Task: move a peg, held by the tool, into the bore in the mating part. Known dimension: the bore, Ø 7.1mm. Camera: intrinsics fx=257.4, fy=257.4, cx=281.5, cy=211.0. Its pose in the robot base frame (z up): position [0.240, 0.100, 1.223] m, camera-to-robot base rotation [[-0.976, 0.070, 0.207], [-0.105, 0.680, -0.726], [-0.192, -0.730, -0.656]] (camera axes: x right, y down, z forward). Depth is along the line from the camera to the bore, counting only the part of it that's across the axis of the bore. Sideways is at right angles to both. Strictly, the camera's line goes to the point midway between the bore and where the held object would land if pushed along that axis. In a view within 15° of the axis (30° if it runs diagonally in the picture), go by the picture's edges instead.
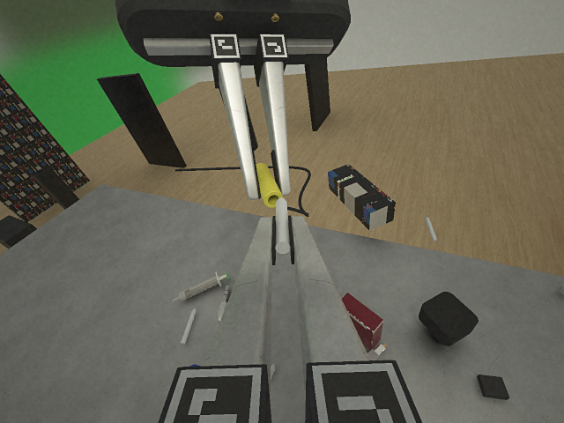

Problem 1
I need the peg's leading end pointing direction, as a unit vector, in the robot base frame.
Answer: [0.17, -0.95, -0.26]
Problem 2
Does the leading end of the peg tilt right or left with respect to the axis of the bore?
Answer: right
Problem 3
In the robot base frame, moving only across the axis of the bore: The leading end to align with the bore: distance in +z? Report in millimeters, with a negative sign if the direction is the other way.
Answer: +1.1
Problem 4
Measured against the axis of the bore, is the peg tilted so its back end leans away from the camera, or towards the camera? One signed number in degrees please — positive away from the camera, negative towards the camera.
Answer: -15
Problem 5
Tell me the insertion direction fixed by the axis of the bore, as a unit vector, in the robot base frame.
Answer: [0.38, -0.92, -0.04]
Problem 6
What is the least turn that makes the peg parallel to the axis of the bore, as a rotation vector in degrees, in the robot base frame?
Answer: [-12, -5, 12]
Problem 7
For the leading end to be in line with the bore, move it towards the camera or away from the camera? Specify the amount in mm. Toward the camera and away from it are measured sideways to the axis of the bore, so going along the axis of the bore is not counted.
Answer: towards, 1.7 mm
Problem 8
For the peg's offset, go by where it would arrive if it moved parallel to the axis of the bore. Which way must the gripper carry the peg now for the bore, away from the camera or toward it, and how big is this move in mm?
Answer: Toward the camera, 1.7 mm.
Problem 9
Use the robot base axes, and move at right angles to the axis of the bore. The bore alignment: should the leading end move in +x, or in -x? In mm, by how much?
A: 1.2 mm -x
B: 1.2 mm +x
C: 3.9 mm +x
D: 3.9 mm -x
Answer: C
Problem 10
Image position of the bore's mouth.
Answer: (273, 199)
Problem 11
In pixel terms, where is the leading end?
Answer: (281, 200)
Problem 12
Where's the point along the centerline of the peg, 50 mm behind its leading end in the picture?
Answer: (282, 247)
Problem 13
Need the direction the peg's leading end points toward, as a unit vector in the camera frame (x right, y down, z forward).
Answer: [-0.02, -0.45, 0.89]
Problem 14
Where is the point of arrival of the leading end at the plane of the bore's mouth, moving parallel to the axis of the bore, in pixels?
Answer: (280, 199)
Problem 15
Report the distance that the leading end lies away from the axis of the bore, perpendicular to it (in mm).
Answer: 4.4 mm
